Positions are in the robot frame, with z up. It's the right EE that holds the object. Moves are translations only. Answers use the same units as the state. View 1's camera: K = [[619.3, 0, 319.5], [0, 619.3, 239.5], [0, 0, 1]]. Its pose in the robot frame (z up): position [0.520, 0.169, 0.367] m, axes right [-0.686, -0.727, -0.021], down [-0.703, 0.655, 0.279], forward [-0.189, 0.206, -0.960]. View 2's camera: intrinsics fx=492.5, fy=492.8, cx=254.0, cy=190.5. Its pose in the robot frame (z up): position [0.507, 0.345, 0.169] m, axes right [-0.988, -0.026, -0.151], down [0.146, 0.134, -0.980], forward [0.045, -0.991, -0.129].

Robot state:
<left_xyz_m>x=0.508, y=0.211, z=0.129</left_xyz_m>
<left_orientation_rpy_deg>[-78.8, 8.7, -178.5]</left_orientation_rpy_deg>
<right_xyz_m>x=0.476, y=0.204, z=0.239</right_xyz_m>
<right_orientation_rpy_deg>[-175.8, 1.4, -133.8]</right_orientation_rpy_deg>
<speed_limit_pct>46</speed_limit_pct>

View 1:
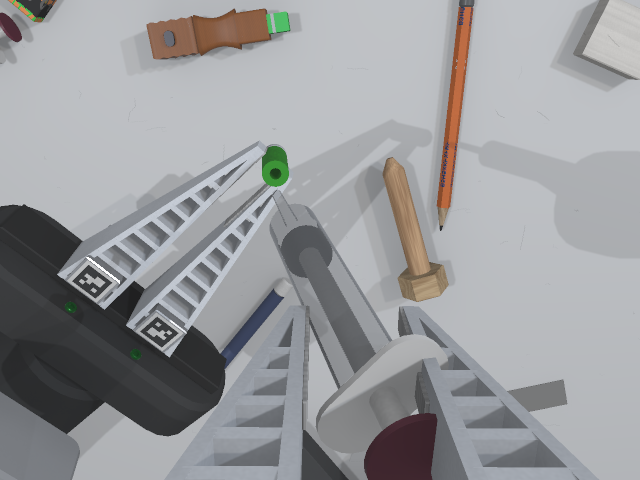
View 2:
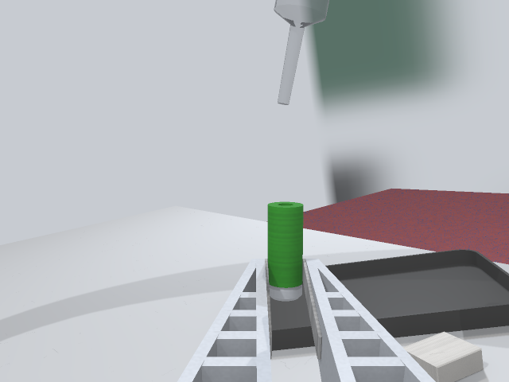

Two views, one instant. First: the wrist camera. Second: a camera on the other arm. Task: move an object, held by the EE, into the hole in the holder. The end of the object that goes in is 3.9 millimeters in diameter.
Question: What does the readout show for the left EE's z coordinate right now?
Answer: 0.129 m
